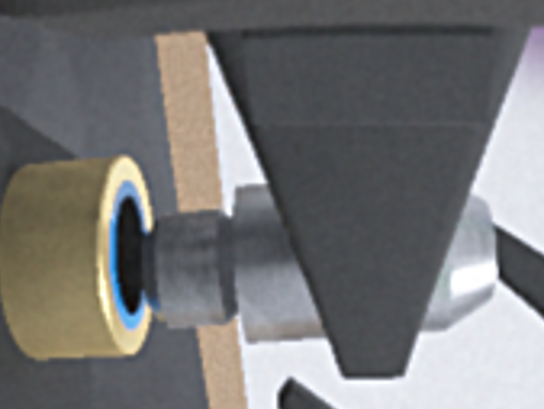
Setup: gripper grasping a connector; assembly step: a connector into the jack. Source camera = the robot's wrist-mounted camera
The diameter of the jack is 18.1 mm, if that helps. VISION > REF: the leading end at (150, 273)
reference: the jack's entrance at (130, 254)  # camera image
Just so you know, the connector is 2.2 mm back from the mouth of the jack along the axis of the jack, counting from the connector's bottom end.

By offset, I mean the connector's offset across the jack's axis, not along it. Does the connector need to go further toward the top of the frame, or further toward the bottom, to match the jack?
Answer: Further toward the top
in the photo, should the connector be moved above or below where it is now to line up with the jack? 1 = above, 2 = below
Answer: 1
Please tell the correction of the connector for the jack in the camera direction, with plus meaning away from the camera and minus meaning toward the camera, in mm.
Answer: -3.0 mm
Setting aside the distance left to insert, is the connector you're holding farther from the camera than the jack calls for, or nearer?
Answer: Farther
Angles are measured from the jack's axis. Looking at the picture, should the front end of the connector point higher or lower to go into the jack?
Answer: higher
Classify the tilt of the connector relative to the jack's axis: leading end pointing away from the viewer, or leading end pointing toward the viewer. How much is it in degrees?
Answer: toward, 2 degrees
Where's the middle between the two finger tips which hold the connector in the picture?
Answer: (371, 291)
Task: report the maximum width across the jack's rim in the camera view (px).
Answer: 122 px
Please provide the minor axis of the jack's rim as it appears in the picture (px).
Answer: 32 px
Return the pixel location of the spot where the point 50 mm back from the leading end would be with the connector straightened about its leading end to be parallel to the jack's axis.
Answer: (486, 267)
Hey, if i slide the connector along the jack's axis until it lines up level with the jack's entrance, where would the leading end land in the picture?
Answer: (136, 273)
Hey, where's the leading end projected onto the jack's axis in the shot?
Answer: (145, 254)
